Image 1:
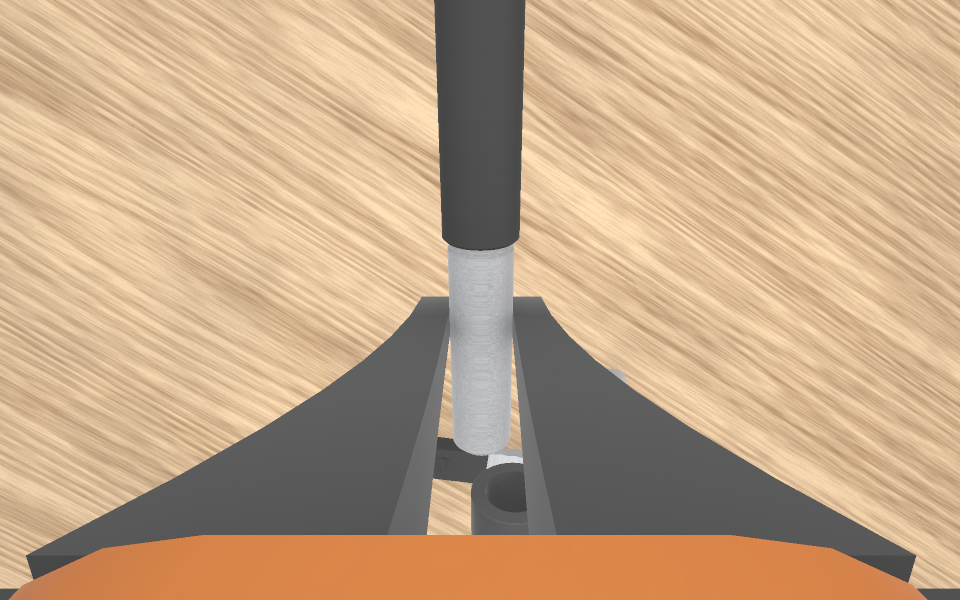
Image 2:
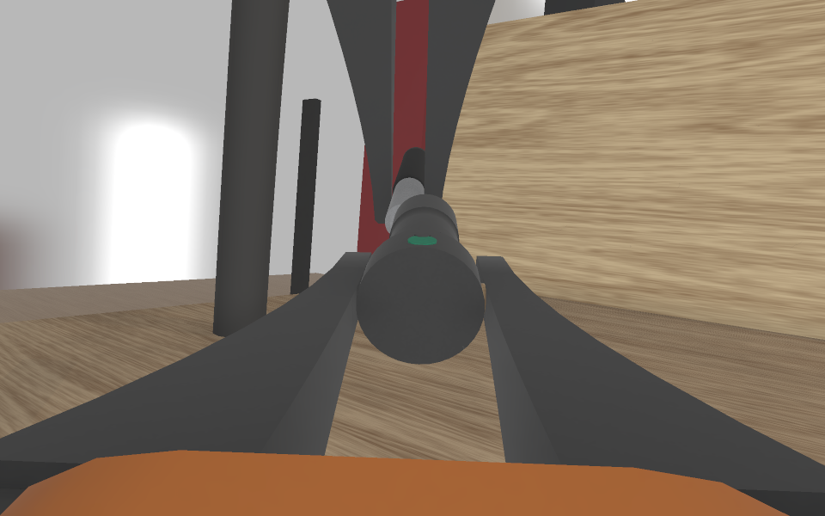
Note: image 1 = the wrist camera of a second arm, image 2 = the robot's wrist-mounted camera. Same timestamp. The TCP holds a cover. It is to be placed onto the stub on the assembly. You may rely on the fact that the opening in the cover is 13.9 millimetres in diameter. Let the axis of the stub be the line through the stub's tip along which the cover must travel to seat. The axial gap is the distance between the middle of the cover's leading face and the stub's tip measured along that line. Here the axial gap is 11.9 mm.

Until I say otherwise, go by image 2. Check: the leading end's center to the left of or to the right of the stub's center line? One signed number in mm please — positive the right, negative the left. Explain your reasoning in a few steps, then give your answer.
Leading end at (425, 224), stub at (403, 223)
Gap along the axis ≈ 11.9 mm
Pushed straight on, it lands at (425, 215)
Its miss has a component of 21.0 px to the right
Scale that way ≈ 2.82 px/mm
Offset = 21.0 / 2.82 = 7.4 mm
=> 7.4
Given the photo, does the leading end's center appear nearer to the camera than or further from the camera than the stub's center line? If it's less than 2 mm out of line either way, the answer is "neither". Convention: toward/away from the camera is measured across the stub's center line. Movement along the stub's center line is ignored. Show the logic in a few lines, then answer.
Image 2: leading end at (425, 224), stub at (403, 223)
Image 1: leading end at (514, 490), stub at (481, 442)
Let g be the gap along the axis, d the offset away from image 2's camera, and s the offset to the right in image 2
s ≈ 7.4 mm
In image 2 it looks -1.1 mm out along the axis: 0.29 g + 0.96 d - 0.07 s = -1.1
In image 1 it looks 11.4 mm out along the axis: 0.78 g - 0.63 d - 0.06 s = 11.4
Solving: g = 11.8 mm, d = -4.2 mm
=> Nearer
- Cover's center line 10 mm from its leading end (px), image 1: (513, 522)
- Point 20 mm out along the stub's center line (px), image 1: (481, 505)
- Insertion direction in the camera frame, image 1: [0.00, -0.91, -0.42]
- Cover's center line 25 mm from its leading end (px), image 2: (423, 249)
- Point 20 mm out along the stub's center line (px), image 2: (399, 241)
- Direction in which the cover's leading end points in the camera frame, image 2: [0.03, -0.33, 0.94]
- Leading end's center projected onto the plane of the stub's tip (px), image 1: (515, 451)
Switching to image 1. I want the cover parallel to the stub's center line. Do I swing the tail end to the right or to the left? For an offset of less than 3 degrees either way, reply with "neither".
neither
